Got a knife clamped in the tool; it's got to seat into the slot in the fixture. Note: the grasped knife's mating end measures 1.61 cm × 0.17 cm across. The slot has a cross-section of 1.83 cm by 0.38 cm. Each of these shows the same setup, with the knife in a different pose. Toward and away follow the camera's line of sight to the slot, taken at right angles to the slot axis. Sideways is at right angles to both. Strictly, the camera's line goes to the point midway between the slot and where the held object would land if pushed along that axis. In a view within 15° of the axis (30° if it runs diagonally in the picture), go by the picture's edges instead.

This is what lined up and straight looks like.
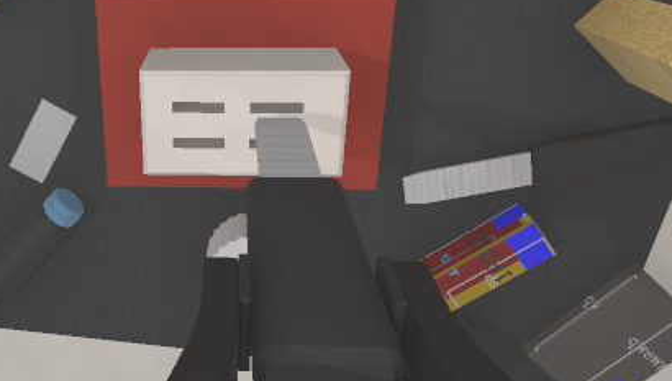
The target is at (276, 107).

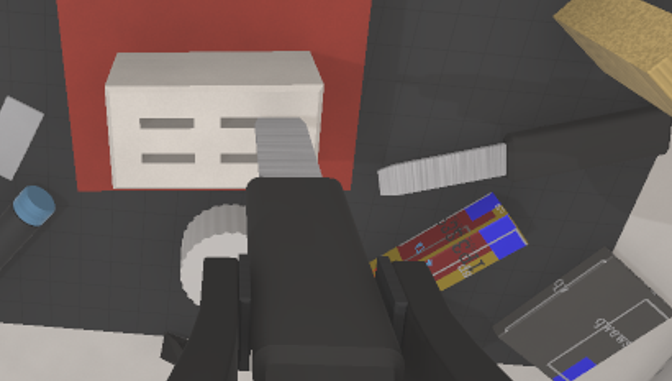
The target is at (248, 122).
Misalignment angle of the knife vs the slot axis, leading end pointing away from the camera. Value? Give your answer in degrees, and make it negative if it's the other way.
5
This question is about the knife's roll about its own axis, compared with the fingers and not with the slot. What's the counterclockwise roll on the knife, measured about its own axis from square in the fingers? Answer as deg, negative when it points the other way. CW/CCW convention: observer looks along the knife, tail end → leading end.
0
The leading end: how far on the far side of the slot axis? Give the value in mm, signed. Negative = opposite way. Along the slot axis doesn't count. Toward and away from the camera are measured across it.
0
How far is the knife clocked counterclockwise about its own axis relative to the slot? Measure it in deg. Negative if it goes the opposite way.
0

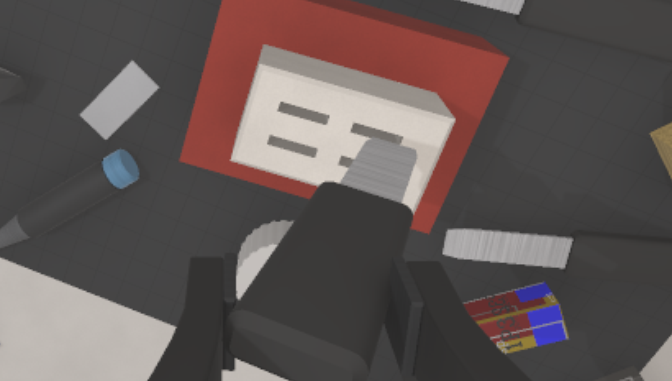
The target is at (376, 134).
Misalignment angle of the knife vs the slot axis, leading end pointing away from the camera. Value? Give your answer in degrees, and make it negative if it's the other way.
9
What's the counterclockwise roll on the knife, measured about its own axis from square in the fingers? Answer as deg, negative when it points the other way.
-11
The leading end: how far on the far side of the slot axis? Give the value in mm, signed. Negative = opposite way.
-4
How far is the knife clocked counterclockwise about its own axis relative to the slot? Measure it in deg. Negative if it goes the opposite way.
5

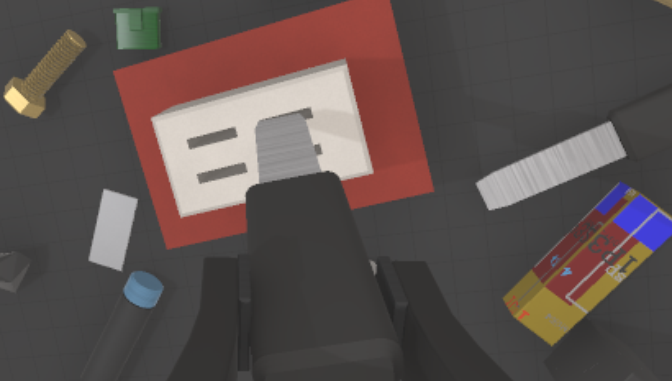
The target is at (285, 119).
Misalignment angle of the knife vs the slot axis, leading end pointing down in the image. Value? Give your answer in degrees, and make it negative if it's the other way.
-10
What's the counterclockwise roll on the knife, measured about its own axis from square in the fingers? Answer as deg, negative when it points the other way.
12
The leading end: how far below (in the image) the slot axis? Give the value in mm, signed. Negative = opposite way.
-2
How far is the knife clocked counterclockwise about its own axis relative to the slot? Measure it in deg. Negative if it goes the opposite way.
-5

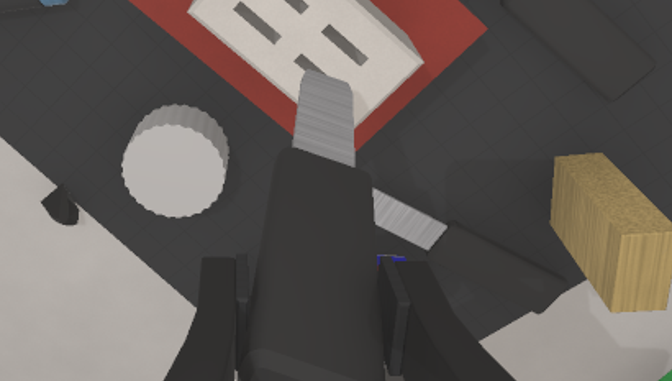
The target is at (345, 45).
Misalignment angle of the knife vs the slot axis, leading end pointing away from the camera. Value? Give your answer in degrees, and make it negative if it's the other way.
-3
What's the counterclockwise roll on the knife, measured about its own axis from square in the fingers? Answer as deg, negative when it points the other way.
-17
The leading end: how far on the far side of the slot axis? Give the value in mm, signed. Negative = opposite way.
3
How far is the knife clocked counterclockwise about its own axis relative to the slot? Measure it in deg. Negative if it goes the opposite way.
22

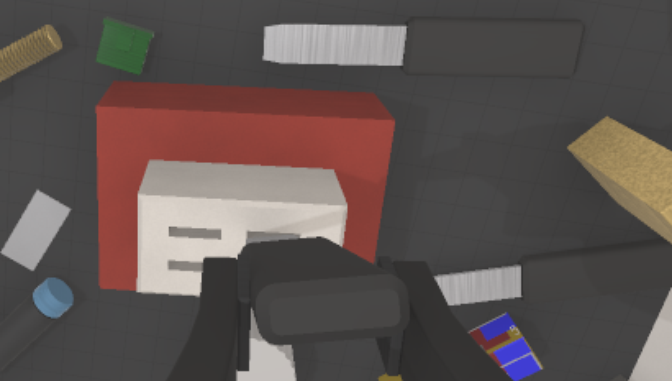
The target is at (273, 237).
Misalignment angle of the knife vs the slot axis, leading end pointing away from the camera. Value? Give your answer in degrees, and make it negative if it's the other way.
21
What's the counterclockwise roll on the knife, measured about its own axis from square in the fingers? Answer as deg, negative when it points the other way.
6
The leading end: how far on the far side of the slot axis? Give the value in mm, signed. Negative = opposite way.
-1
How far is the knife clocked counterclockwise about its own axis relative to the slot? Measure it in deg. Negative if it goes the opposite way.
8

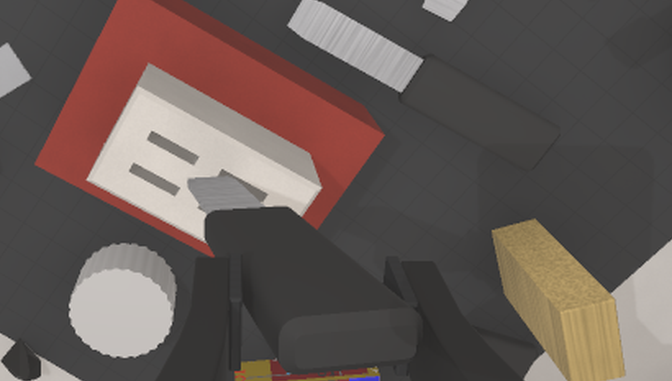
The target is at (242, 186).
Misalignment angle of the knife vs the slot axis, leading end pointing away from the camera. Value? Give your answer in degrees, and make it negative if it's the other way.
10
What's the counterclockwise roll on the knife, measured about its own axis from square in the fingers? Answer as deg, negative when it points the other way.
1
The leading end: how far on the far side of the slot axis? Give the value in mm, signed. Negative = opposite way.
-4
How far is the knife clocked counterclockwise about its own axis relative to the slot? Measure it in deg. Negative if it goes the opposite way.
30

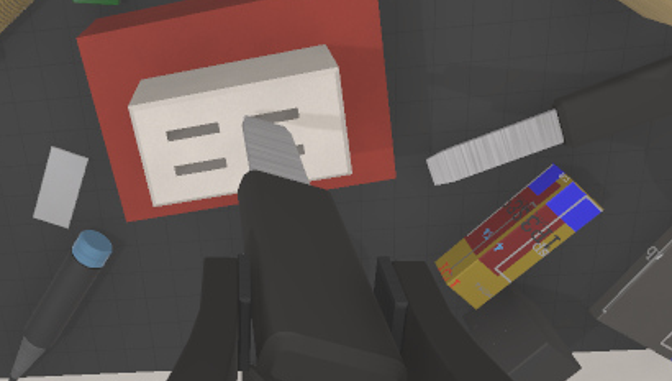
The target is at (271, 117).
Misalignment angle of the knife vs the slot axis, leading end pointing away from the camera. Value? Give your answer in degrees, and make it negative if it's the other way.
0
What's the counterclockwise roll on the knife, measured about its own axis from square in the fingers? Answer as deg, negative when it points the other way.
-17
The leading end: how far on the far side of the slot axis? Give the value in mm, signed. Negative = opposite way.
-1
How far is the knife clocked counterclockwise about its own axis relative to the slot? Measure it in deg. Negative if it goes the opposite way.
-28
